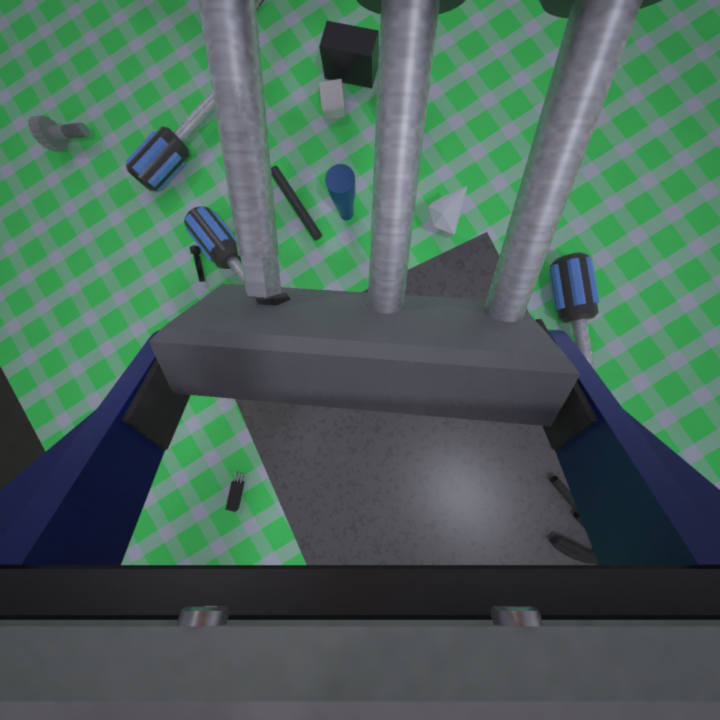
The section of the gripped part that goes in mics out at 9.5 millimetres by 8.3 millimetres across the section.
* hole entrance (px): (273, 298)
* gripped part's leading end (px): (263, 294)
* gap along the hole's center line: 0.22 cm
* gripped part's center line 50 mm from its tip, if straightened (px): (216, 7)
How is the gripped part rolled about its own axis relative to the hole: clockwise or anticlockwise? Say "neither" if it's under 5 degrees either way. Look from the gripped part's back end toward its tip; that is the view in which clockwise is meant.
neither
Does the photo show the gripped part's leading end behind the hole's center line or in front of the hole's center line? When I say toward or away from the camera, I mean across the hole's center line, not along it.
in front
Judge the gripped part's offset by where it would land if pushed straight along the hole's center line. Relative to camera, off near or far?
Near
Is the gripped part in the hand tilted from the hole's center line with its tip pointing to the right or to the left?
left
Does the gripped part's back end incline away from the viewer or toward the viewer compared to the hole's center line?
away
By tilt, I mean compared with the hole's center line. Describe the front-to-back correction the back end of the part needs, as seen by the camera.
Leaning toward the camera
